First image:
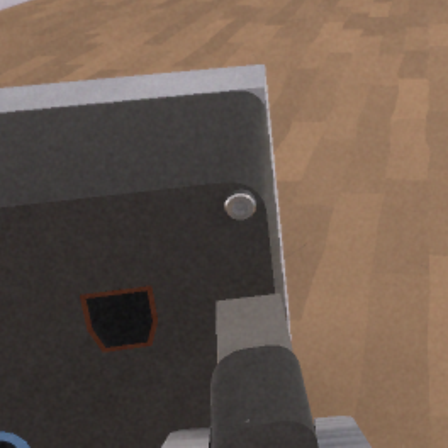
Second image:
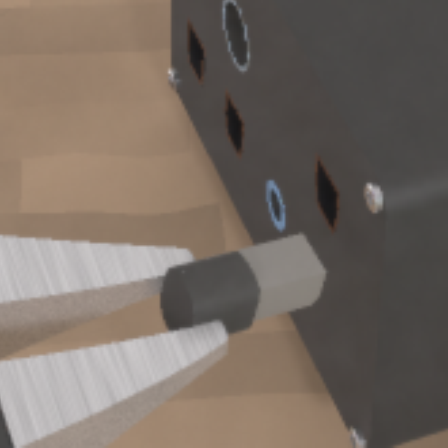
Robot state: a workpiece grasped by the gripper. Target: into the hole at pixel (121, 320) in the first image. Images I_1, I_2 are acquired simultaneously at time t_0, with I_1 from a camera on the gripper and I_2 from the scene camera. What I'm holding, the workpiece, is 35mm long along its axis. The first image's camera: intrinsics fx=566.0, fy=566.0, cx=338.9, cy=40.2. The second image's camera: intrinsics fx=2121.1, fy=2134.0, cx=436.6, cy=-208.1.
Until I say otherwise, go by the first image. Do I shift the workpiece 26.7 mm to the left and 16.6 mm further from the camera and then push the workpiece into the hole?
No. Tilt the workpiece's rear end 4° to the left and 10° further from the camera, pivoting on its tip. Turn it 5° anticlockwise, as seen from its rear end. Then make that move, and push it straight in.
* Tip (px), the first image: [248, 327]
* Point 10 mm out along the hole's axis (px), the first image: [110, 355]
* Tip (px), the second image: [309, 272]
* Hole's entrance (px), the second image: [326, 196]
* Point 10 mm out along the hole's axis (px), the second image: [289, 206]
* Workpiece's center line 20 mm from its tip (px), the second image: [234, 291]
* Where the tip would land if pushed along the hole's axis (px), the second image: [374, 253]
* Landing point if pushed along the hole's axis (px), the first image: [250, 271]
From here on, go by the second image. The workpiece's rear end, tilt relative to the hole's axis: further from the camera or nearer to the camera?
Nearer
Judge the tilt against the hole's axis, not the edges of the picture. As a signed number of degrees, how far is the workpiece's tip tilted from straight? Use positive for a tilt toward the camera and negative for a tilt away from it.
-10°
